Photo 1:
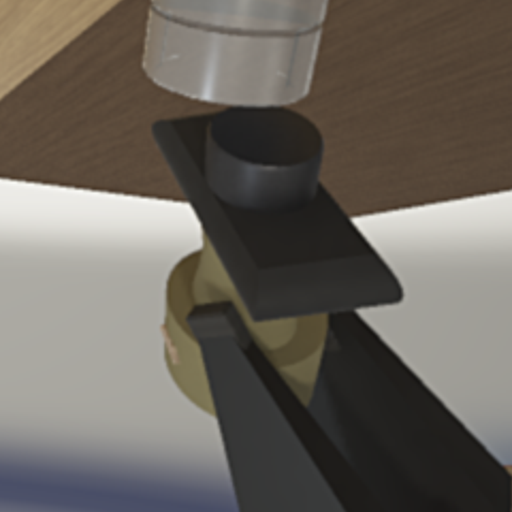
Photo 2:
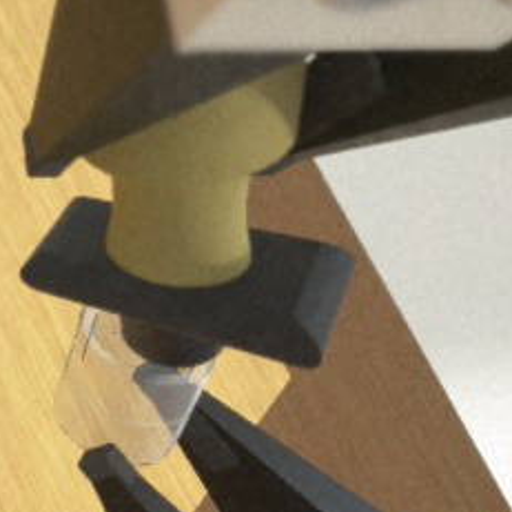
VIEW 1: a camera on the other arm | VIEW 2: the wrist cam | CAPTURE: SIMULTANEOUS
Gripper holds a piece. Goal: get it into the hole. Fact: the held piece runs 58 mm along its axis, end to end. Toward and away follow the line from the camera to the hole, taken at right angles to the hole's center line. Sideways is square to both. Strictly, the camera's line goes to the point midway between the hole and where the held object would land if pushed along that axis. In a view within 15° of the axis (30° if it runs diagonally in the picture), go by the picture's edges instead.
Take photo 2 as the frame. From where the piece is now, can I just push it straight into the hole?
No. Swing the piece's rear end 13.2° right and 9.6° to the far side, pivoting on its tip. Shift the piece 3.7 mm left and 6.1 mm to the far side. Then guide it straight in.
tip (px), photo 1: (264, 133)
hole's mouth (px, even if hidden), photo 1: (221, 77)
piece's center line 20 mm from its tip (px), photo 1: (252, 224)
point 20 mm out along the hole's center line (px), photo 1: (202, 189)
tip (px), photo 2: (172, 332)
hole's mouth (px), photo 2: (145, 334)
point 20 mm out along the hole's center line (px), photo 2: (180, 247)
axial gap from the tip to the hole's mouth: 7.5 mm
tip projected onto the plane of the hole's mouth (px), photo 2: (159, 364)
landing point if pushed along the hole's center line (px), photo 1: (273, 87)

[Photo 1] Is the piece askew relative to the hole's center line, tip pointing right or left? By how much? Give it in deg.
3.2° left
